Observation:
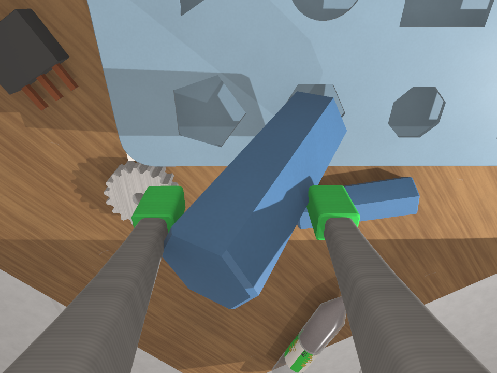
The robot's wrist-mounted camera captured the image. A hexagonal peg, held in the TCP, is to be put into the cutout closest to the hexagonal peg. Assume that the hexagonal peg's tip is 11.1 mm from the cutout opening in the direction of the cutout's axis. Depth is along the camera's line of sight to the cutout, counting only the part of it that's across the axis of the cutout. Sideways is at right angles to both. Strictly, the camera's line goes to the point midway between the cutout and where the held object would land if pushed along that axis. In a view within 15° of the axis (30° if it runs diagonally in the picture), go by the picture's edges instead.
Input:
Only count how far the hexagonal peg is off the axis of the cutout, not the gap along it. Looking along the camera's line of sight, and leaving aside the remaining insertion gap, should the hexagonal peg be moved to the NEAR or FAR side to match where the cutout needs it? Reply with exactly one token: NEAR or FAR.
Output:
FAR
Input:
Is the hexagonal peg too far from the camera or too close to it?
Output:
Too close to the camera, by 1 mm.
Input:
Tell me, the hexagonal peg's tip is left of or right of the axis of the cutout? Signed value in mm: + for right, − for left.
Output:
-2
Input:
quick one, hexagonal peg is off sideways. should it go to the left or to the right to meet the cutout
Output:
to the right
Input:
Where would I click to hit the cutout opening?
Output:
(312, 113)
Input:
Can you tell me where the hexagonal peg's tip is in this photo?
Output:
(312, 121)
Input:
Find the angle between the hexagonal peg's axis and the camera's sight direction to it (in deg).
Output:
33 degrees
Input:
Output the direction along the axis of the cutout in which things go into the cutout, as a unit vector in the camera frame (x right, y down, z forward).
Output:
[-0.01, -0.52, 0.85]
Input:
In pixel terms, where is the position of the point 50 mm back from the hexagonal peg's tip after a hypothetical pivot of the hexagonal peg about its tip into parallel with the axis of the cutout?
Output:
(348, 186)
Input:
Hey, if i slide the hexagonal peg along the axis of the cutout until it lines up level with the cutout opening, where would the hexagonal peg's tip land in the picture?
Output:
(307, 113)
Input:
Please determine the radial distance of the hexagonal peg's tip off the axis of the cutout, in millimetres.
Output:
2 mm
